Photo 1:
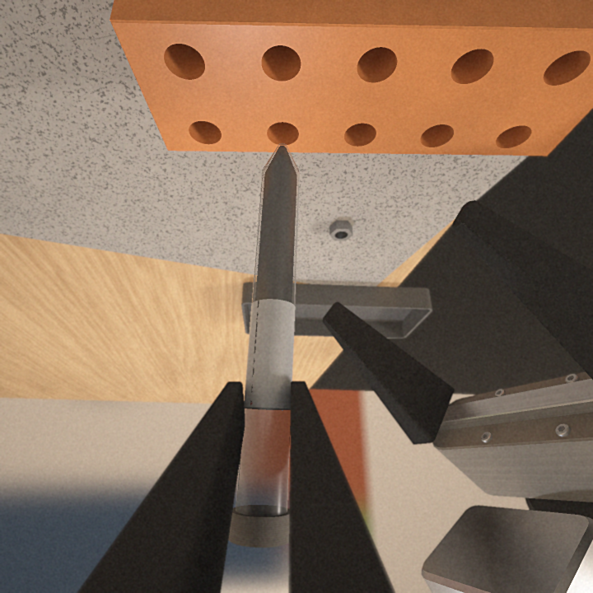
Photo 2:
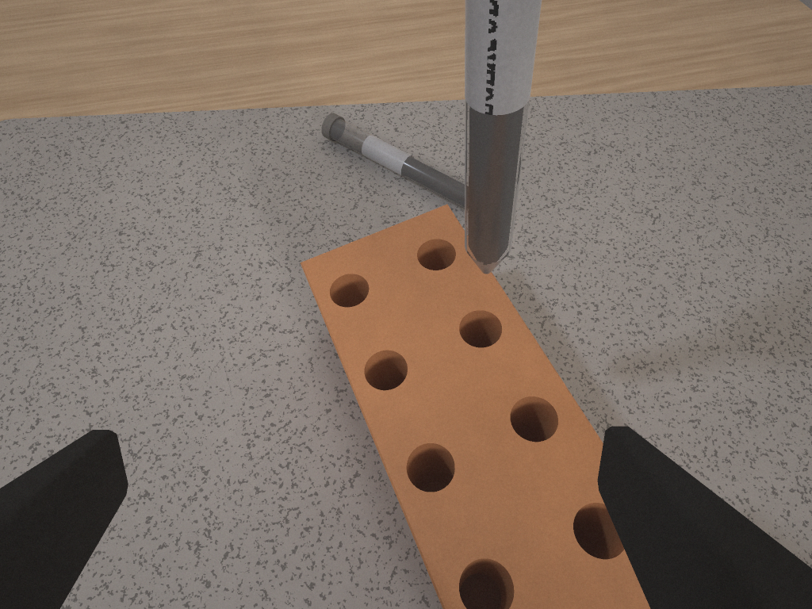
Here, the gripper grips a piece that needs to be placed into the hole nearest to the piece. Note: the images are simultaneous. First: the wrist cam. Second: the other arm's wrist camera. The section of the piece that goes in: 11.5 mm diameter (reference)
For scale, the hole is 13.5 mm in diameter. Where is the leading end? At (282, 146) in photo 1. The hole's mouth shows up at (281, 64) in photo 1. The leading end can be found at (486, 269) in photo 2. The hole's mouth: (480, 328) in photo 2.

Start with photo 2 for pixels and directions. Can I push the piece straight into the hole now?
Not yet. Shift the piece 1 mm away from the camera. Then guide it straight in.

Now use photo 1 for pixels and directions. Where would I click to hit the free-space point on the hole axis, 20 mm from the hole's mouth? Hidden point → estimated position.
(280, 110)

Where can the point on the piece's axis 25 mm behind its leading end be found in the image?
(278, 216)

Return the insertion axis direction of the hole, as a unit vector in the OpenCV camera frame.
[0.00, -0.95, 0.32]

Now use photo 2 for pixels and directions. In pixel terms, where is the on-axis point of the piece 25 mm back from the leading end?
(490, 202)

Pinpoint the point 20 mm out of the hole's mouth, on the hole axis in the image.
(482, 295)

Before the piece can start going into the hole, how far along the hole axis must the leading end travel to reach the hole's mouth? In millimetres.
34 mm

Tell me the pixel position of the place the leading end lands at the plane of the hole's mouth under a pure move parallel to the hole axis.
(481, 331)

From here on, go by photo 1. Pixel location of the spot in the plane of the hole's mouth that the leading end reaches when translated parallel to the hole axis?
(284, 64)

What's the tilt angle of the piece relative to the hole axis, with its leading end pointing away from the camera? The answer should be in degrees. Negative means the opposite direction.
0
